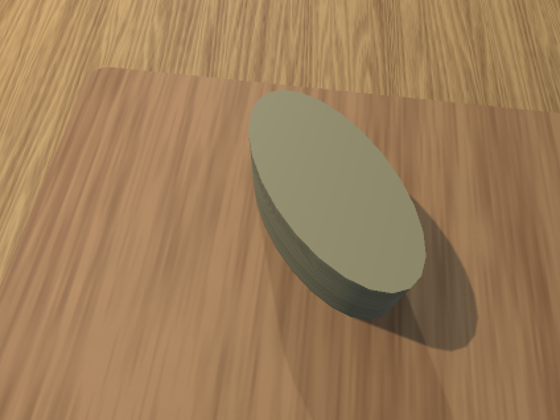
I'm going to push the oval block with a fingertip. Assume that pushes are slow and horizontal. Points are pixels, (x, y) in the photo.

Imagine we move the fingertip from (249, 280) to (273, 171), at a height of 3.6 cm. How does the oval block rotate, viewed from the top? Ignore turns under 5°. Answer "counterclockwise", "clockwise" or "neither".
clockwise
